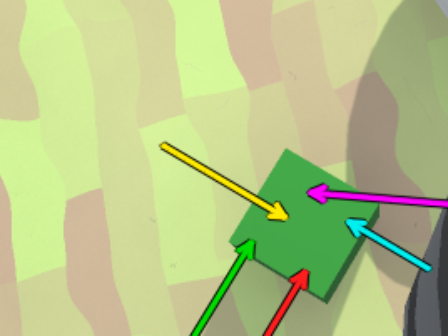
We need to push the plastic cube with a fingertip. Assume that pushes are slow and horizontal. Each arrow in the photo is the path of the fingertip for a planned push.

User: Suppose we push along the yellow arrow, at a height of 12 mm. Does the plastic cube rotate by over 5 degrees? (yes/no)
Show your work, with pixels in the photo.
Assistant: The push goes from [163, 145] to [284, 217].
In the photo, it goes mostly right.
The center of mass is at [307, 228].
The push's line passes through the center of mass.
Pushing right, through the center of mass, slides it with almost no turn.
Answer: no
